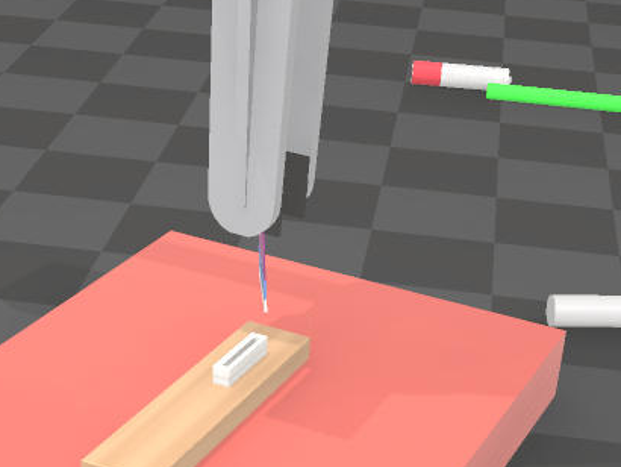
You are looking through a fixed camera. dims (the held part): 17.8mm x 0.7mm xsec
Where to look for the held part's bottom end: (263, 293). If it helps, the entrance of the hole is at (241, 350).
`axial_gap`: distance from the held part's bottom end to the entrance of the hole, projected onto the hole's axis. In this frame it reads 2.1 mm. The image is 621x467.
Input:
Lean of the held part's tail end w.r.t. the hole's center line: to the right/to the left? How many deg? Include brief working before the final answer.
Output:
Tip at (263, 293)
10 mm back along its center line: (262, 262)
If it were straight, that would be at (265, 260)
The difference has a component of 2.7 px to the left
At about 3.71 px/mm, that's 2.7 / 3.71 = 0.7 mm
Its tail end leans asin(0.7 / 10) = 4° that way, so its tip points to the right
=> Left, 4 deg
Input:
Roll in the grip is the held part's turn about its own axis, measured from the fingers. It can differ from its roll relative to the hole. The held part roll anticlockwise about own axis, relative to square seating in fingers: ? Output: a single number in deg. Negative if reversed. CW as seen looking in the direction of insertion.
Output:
31
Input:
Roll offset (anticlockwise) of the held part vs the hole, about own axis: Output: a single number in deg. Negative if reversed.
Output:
31
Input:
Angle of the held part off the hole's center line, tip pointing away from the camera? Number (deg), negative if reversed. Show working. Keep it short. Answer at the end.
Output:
If it were straight, the held part would be seen about 65° from end-on
It's seen about 56° from end-on
Its tail end leans 65 - 56 = 9° nearer to the camera, so its tip points further from the camera
=> 9
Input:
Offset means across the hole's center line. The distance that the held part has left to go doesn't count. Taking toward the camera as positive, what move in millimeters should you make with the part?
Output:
30.1 mm
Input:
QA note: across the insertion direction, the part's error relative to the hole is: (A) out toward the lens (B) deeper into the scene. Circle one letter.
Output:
B
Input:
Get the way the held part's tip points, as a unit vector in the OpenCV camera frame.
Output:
[0.02, 0.77, 0.63]
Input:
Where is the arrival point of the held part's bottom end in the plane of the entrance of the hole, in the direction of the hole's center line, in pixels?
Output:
(262, 300)
